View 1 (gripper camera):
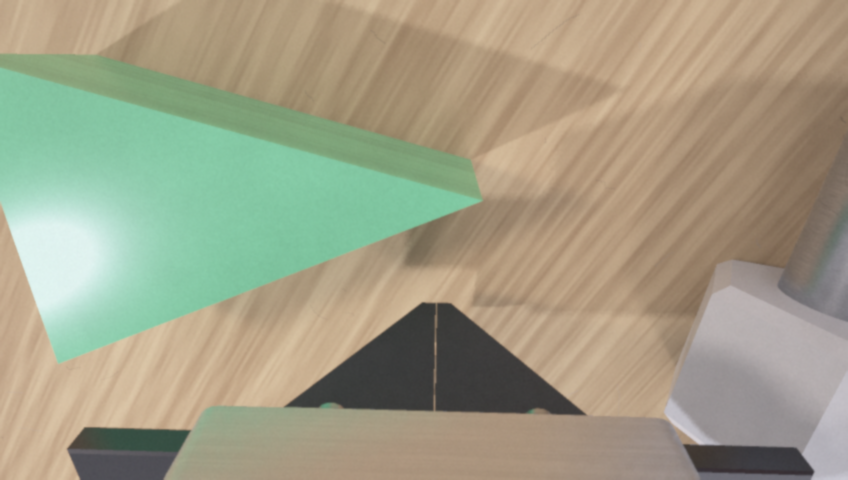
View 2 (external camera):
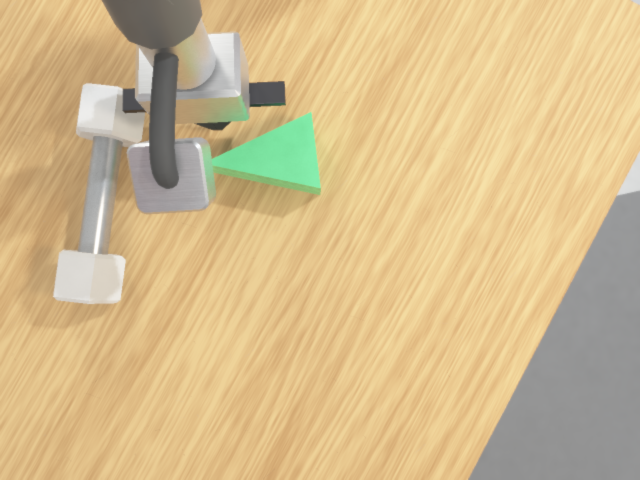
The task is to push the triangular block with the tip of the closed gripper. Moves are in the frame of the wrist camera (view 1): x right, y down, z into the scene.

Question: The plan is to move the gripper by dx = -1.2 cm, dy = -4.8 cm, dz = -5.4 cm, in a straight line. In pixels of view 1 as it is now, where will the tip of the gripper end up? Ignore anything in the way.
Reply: (371, 90)

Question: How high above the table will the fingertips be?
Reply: 5.1 cm

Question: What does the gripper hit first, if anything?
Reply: The triangular block

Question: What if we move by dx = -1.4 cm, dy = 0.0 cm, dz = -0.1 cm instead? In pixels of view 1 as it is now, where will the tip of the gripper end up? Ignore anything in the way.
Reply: (385, 327)
